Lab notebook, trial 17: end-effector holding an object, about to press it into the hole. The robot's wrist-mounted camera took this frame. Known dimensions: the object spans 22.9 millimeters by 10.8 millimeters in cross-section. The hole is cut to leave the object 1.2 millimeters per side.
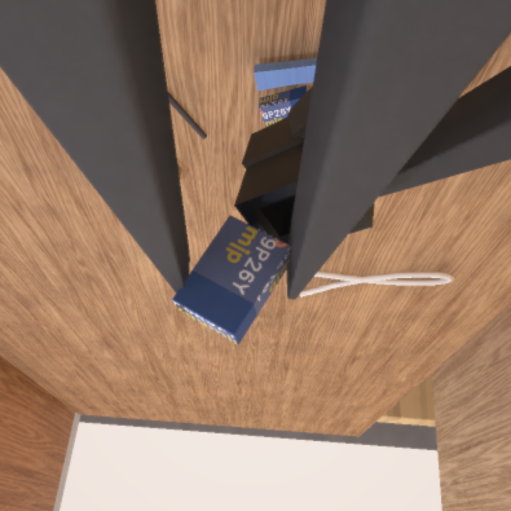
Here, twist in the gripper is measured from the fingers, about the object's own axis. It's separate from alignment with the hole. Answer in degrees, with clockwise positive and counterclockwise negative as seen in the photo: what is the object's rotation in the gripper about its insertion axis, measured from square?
-9°

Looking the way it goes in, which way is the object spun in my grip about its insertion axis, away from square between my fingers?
Counterclockwise

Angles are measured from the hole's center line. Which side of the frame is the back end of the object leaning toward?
Left

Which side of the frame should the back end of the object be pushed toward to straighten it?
Right

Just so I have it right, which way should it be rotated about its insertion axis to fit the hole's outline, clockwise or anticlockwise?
Anticlockwise

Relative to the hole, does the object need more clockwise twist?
No.

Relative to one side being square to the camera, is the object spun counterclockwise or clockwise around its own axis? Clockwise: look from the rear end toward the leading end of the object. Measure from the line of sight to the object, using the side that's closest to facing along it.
Counterclockwise

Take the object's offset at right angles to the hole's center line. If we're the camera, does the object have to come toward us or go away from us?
toward us

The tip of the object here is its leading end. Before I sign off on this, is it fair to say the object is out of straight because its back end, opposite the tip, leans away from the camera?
Yes
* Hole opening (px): x=302, y=216
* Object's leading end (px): x=261, y=238
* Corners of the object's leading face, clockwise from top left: x=230, y=214, x=291, y=245, x=292, y=260, x=234, y=231
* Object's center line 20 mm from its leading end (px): x=229, y=287
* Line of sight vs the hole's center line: 42°
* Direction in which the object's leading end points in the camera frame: [0.52, -0.83, 0.18]
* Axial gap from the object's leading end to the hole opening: 5 mm
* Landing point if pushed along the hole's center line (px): x=264, y=226
